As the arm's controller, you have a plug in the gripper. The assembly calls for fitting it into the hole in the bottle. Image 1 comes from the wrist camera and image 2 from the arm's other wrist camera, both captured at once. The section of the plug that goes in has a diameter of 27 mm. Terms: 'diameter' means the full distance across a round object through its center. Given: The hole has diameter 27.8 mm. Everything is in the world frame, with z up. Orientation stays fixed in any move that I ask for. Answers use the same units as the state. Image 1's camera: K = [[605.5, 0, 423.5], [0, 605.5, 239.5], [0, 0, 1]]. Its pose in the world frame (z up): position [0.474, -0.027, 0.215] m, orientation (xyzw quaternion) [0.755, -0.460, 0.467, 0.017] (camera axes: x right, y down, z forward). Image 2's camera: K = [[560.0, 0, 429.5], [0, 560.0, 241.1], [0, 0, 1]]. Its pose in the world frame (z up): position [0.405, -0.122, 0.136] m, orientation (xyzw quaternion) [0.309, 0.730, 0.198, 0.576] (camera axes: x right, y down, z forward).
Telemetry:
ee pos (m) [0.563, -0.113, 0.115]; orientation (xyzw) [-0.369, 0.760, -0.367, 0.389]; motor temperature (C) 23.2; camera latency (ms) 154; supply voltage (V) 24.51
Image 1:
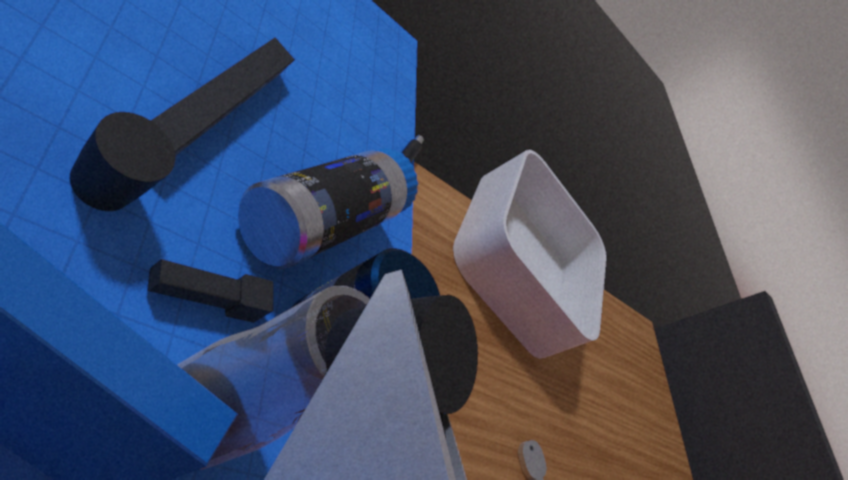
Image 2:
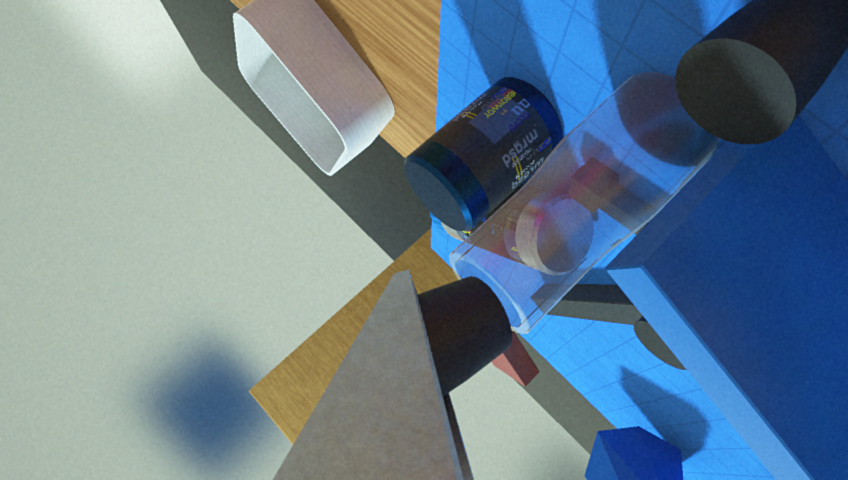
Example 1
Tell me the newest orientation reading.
[-0.369, 0.760, -0.367, 0.389]
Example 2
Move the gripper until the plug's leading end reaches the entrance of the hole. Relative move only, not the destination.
[0.009, -0.003, -0.007]
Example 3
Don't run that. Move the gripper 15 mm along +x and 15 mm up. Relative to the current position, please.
[0.015, 0.000, 0.015]
